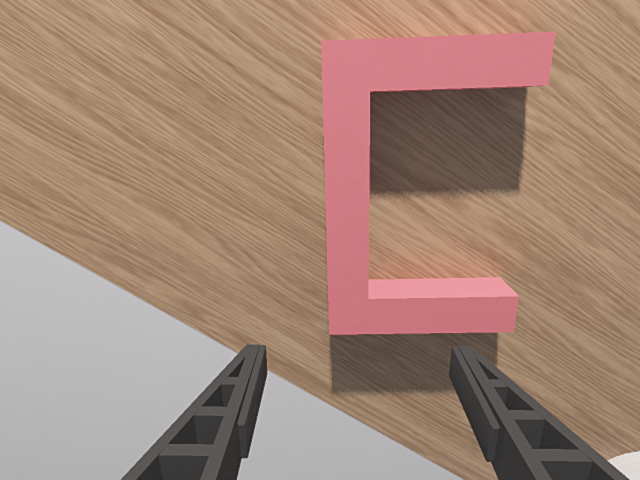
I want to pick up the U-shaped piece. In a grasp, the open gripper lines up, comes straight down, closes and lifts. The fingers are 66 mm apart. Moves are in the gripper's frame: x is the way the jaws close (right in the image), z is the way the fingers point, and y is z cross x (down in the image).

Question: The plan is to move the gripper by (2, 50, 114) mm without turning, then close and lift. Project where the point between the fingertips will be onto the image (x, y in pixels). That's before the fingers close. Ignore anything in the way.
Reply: (347, 321)

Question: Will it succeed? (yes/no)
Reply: no
